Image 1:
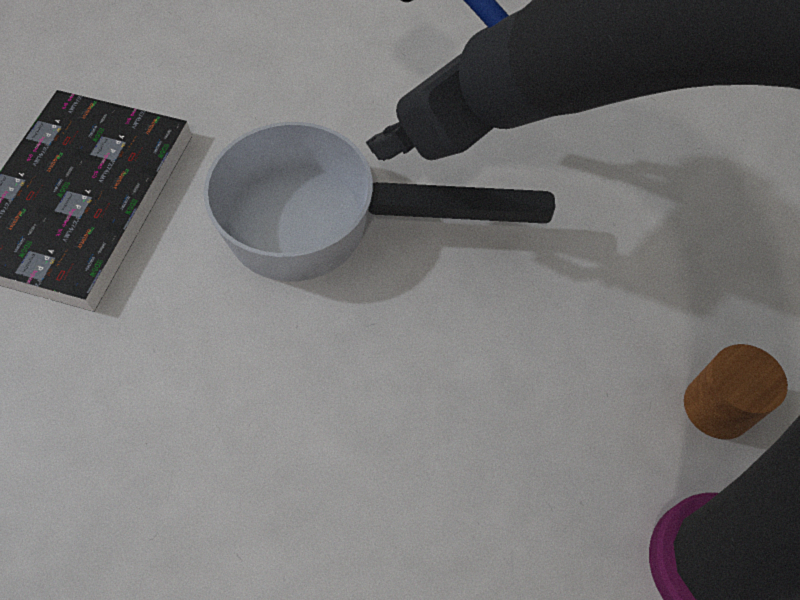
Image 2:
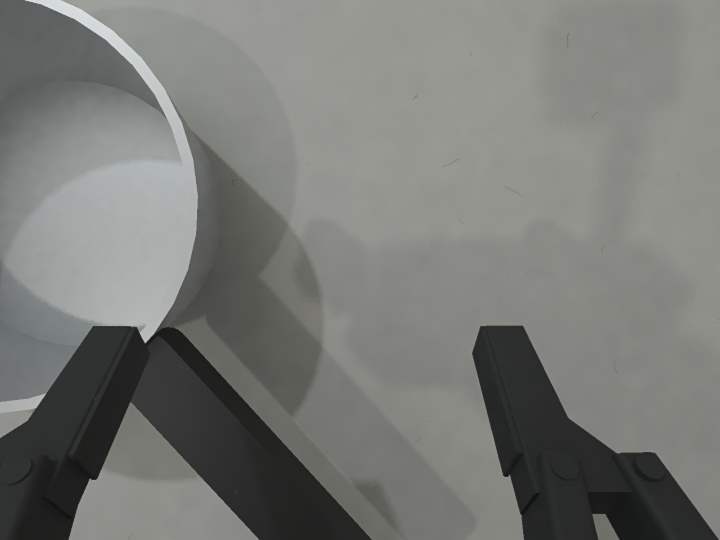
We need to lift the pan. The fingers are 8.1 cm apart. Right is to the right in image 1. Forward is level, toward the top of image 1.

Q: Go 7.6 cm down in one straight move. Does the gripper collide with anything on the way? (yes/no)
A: yes
